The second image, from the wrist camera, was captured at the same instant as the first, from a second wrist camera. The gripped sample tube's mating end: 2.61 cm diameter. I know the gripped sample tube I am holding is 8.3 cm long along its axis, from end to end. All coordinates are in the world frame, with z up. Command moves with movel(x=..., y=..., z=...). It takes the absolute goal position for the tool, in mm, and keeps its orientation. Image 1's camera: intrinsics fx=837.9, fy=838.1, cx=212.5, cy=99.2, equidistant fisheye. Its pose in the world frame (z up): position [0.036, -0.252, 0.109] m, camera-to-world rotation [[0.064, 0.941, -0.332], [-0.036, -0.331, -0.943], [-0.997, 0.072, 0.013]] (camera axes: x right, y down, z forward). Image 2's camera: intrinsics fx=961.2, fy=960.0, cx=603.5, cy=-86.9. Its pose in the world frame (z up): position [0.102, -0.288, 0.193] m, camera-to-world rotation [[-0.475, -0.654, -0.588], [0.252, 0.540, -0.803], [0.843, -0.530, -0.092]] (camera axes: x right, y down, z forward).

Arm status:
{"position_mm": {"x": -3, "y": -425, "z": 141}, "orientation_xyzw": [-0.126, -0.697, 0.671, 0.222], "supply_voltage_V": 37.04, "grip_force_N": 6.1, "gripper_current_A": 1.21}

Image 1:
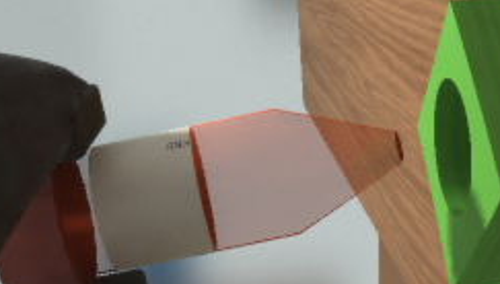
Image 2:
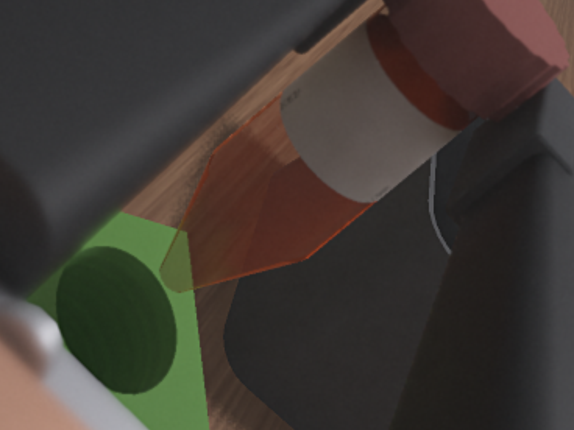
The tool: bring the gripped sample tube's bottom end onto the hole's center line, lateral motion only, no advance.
movel(x=-1, y=-421, z=141)
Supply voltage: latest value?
37.04 V
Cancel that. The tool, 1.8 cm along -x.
movel(x=-21, y=-425, z=141)
